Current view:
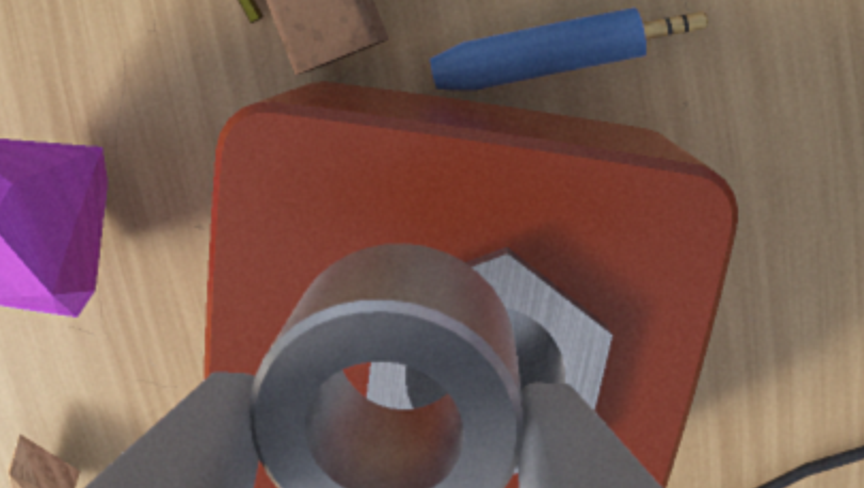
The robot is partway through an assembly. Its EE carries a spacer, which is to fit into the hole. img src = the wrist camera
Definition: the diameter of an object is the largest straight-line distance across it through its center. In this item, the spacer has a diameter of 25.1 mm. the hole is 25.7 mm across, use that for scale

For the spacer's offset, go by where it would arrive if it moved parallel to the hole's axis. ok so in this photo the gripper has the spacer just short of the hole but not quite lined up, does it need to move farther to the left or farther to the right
farther to the right
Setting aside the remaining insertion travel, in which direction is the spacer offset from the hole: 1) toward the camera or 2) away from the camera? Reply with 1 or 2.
1
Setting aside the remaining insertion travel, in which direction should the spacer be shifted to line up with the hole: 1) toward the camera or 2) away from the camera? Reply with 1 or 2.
2
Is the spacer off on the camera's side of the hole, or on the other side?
the camera's side
